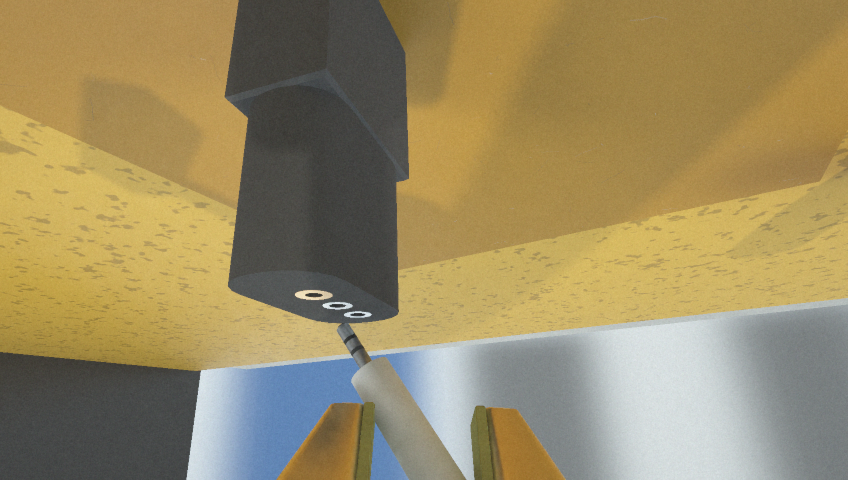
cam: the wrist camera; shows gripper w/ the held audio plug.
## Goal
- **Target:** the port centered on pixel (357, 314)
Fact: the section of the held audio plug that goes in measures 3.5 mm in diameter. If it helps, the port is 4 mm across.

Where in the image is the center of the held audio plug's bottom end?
[341, 326]
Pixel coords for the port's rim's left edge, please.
[349, 314]
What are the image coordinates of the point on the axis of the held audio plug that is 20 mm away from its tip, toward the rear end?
[382, 391]
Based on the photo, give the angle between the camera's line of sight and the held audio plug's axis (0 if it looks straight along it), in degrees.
64
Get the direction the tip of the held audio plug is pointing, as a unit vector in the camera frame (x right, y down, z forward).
[-0.56, -0.67, 0.48]
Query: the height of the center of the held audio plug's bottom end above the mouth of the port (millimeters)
2.8
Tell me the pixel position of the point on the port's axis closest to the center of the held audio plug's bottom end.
[357, 325]
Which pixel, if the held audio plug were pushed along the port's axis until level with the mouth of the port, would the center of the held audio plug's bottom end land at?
[342, 315]
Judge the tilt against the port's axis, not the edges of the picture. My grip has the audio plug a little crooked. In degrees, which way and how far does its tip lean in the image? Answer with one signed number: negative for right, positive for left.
30°
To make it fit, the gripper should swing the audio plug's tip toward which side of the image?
Right
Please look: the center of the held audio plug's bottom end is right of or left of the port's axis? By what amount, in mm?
3.9 mm left
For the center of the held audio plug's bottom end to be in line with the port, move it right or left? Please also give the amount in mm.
3.9 mm right
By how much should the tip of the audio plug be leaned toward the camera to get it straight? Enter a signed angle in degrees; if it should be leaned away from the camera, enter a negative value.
19°
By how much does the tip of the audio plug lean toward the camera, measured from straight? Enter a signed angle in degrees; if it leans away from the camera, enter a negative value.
-19°
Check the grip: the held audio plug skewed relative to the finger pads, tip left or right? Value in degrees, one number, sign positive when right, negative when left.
-35
